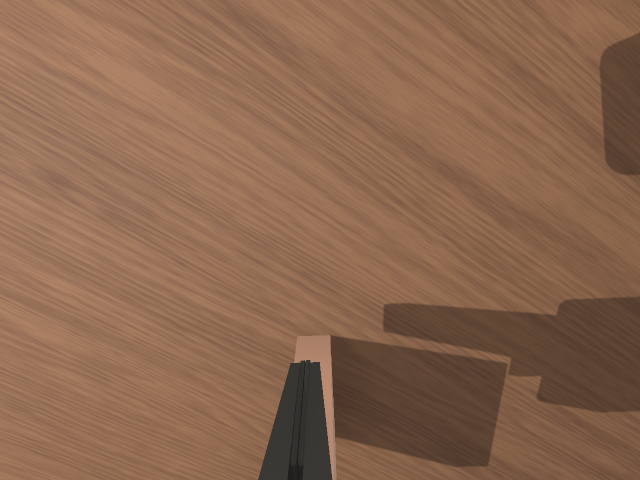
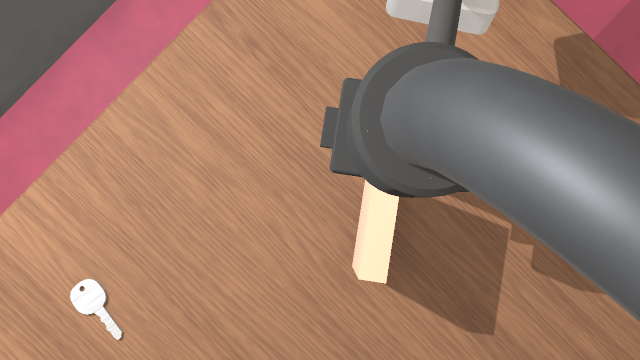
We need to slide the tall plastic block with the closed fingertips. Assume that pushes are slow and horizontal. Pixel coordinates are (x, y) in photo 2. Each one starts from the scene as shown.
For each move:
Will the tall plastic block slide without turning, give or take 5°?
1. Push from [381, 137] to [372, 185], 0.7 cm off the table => Yes.
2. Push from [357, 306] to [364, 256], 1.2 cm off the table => Yes.
